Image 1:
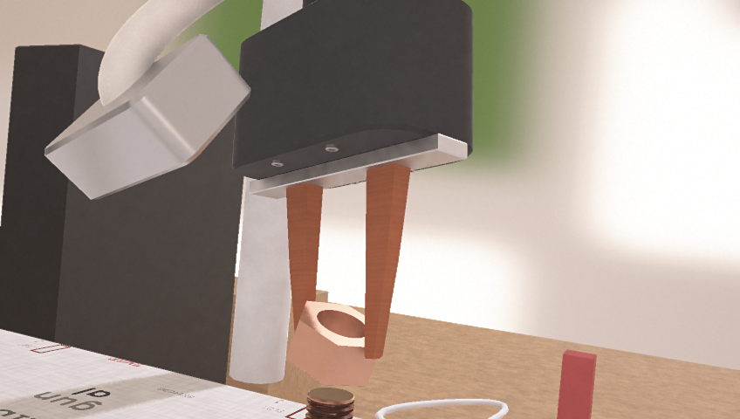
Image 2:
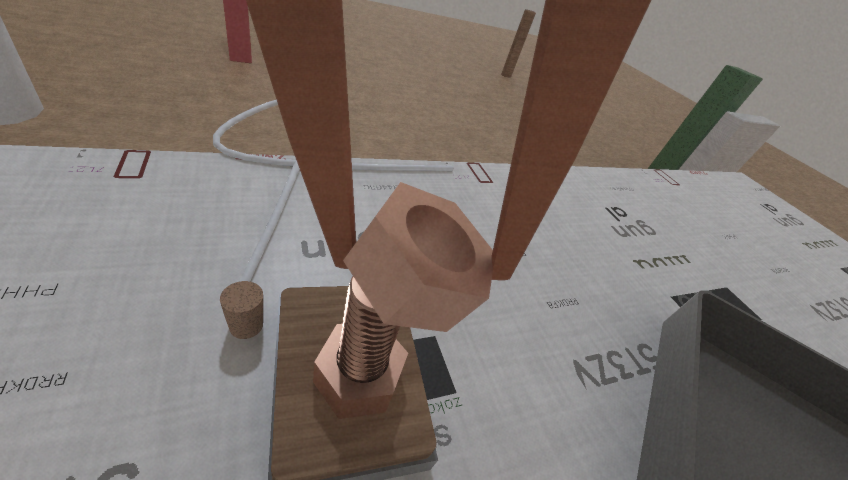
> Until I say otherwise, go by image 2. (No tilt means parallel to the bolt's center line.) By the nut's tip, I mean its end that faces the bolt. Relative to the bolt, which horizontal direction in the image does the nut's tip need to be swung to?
Right
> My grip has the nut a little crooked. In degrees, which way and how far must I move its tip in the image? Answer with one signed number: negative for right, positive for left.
-19.8°
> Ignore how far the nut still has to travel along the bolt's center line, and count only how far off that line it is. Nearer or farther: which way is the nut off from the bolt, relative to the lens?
Nearer
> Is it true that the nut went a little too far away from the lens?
No
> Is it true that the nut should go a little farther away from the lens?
Yes
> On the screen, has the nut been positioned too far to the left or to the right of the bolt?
It has been positioned too far to the right.
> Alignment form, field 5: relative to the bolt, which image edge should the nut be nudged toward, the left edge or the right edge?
Left edge
